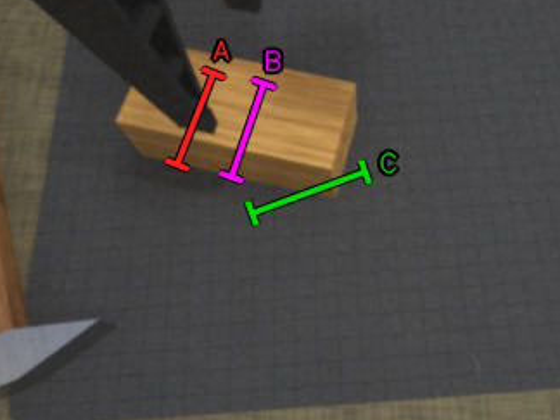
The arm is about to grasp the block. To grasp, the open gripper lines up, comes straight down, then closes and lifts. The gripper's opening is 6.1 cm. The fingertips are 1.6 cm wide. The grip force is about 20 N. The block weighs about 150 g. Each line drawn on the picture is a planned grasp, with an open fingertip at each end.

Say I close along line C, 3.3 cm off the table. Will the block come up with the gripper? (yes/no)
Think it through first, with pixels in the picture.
Open fingertips: (252, 213) and (365, 171)
Way in: clear.
The fingers overlap it by 1.0 cm from their tips.
They only catch its edge, so the first finger pushes it aside.
Answer: no
